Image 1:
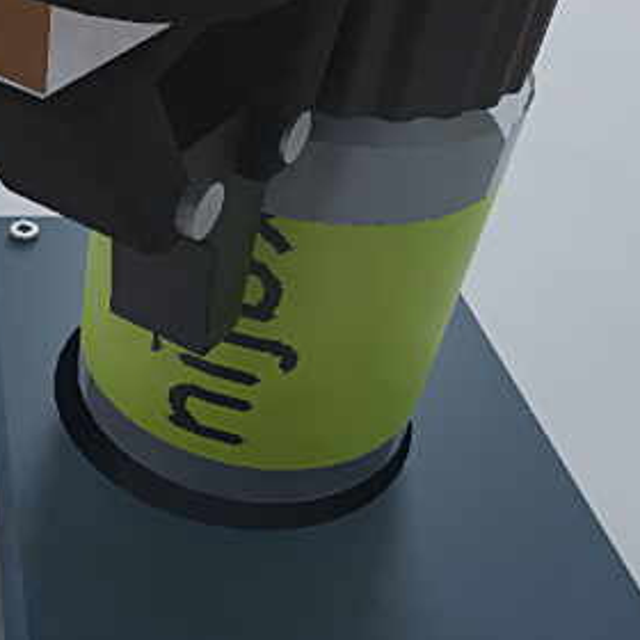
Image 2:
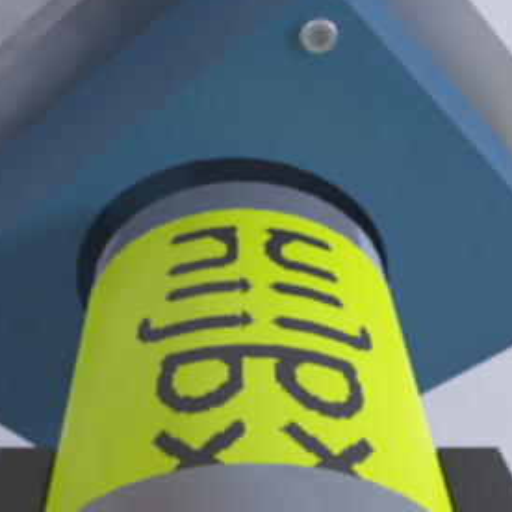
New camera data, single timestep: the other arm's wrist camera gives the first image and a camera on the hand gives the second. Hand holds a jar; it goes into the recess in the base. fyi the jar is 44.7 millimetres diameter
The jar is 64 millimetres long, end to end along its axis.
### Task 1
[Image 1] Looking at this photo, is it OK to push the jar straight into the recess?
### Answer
Yes. It's lined up and straight, so push it straight in.
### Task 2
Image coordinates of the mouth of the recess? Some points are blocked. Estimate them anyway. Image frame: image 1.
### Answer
[233, 392]
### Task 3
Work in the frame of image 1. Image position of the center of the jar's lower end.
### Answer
[240, 389]
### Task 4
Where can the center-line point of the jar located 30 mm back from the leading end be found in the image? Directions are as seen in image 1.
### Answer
[284, 201]
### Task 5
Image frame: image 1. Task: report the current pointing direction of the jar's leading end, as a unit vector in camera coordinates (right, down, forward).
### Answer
[-0.10, 0.74, 0.67]
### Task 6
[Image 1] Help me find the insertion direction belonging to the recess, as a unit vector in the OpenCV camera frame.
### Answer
[-0.10, 0.74, 0.67]
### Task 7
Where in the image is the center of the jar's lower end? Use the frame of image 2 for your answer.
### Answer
[238, 288]
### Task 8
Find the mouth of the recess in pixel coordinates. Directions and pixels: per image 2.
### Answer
[231, 284]
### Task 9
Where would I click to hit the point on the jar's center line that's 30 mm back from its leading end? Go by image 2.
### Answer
[245, 481]
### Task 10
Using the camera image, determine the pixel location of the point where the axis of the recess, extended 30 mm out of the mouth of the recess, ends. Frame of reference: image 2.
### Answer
[236, 476]
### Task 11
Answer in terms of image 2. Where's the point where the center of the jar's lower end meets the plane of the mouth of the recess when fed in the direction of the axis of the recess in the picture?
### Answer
[238, 287]
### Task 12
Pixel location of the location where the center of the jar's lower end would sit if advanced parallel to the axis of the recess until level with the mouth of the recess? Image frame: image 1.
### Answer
[240, 390]
